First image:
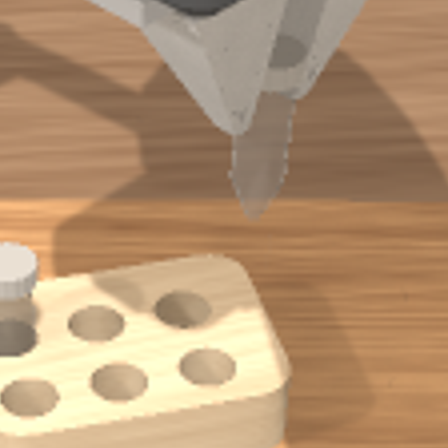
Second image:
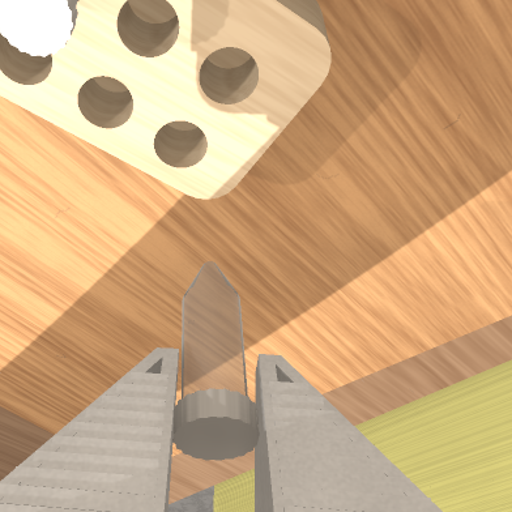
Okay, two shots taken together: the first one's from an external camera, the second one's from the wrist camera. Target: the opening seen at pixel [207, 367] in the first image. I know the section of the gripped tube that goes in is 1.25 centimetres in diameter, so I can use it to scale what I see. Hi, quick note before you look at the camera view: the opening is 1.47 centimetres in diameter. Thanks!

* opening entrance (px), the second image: [180, 145]
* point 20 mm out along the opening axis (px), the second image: [175, 189]
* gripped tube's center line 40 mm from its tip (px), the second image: [215, 417]

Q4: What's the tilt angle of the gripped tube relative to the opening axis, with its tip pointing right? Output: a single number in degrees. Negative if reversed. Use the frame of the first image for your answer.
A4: -2

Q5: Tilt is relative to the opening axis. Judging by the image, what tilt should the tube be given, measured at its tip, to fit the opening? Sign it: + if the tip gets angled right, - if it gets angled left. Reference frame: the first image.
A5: 2°
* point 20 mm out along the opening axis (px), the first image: [211, 306]
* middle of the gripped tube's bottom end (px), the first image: [252, 216]
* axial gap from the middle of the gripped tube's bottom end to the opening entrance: 44.0 mm
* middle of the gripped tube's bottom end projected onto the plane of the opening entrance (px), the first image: [242, 355]

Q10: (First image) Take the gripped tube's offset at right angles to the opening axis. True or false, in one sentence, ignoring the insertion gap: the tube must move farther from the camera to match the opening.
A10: False, it must not move farther from the camera.

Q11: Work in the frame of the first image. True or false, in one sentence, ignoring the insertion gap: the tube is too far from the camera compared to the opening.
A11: True, it is too far from the camera.
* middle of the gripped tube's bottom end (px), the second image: [209, 266]
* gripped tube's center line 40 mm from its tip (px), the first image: [270, 68]
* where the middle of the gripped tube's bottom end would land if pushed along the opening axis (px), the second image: [214, 156]

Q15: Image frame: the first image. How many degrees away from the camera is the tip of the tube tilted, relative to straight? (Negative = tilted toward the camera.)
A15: -2°

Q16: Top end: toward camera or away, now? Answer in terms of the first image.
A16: away
